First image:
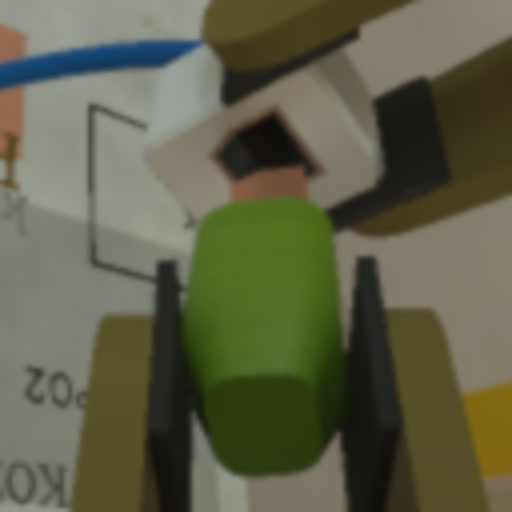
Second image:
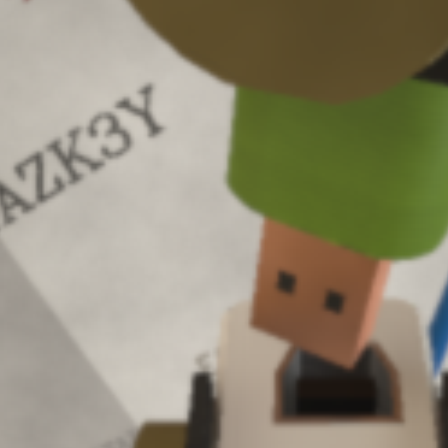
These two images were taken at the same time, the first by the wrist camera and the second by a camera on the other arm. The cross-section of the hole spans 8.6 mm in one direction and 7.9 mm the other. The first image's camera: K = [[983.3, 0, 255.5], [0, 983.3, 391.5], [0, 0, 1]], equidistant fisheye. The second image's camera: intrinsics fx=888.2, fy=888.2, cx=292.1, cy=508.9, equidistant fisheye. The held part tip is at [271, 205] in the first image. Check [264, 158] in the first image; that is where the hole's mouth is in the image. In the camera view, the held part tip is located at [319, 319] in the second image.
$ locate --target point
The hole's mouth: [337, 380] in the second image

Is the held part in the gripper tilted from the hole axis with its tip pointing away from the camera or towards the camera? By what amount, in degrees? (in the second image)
Away, 3 degrees

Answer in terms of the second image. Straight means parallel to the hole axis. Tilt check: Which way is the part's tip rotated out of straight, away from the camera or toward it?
The tip is rotated 3° away from the camera.

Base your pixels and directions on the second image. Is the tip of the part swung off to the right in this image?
No.

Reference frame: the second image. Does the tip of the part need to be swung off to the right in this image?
Yes.

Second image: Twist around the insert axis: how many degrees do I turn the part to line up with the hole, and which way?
24°, counterclockwise

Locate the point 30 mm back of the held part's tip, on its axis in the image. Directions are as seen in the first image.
[265, 395]

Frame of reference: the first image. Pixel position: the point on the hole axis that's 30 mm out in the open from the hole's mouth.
[265, 367]

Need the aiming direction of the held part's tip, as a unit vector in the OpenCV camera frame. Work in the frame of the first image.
[0.03, -0.62, 0.78]

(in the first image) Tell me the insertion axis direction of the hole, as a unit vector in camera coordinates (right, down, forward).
[0.00, -0.73, 0.68]

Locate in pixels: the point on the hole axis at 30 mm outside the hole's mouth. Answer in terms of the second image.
[345, 21]

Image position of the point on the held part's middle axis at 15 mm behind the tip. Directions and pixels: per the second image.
[354, 153]

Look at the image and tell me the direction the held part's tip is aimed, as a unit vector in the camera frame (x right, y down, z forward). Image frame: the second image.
[-0.13, 0.54, 0.83]

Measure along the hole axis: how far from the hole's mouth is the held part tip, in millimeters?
6.5 mm

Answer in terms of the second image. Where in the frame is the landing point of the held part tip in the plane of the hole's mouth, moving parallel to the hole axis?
[318, 380]

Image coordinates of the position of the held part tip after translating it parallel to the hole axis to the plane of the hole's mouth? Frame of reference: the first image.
[271, 168]
